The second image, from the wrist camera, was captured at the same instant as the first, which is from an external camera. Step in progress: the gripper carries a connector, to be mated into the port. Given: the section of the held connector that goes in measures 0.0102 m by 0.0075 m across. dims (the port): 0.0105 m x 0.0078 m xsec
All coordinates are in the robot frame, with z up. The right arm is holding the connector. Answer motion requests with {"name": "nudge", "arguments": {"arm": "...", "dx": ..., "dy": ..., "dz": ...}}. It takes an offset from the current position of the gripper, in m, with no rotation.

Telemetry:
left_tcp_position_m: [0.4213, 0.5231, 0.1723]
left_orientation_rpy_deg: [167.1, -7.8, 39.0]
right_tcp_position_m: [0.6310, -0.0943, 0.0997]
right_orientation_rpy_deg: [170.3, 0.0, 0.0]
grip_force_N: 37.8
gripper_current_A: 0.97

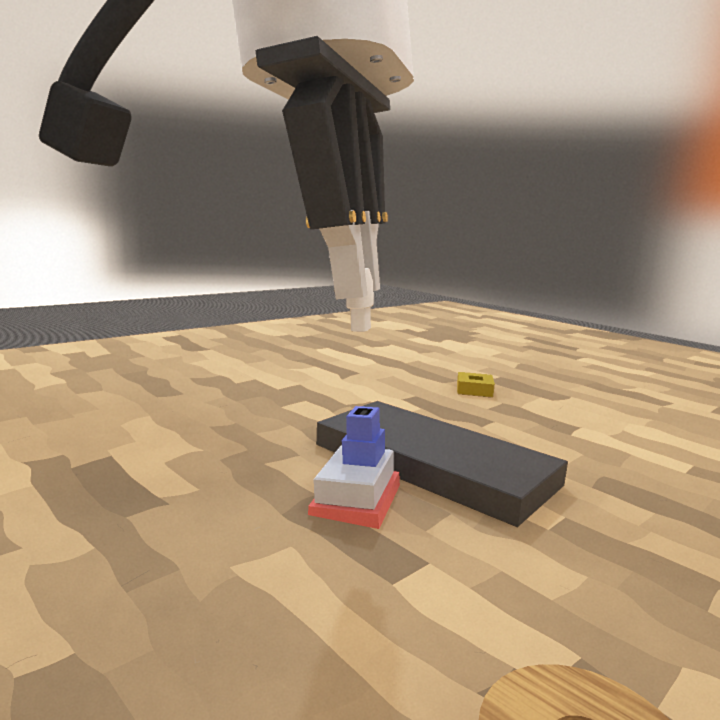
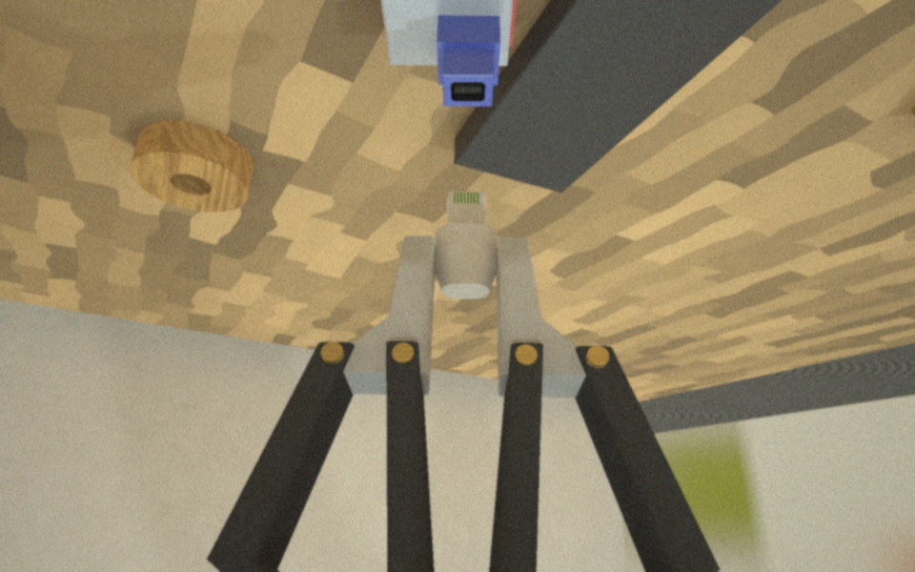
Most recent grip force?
37.8 N
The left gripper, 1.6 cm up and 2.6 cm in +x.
{"name": "nudge", "arguments": {"arm": "left", "dx": 0.0260, "dy": 0.0000, "dz": 0.0160}}
